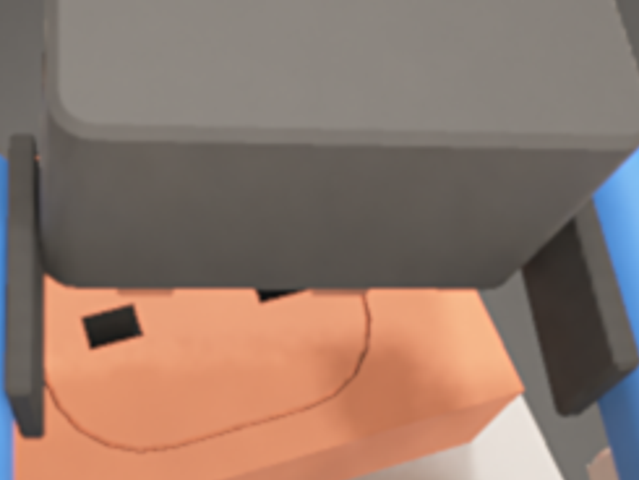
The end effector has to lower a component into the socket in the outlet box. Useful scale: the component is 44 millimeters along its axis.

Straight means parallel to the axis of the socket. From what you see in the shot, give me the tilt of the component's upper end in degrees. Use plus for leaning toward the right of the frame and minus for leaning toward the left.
6°
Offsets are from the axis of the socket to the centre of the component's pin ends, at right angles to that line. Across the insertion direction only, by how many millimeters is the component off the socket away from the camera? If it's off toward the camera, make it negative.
-2.1 mm
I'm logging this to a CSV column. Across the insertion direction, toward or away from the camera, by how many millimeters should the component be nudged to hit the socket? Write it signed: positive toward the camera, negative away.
-2.1
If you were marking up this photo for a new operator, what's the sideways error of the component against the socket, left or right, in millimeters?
Right, 4.6 mm
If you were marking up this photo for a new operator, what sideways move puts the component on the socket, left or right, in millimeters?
Left, 4.6 mm
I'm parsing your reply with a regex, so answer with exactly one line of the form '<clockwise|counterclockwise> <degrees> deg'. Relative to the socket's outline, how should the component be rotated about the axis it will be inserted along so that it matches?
counterclockwise 14 deg
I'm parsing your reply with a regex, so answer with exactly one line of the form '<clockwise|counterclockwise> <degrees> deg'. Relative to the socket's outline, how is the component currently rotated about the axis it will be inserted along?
clockwise 14 deg
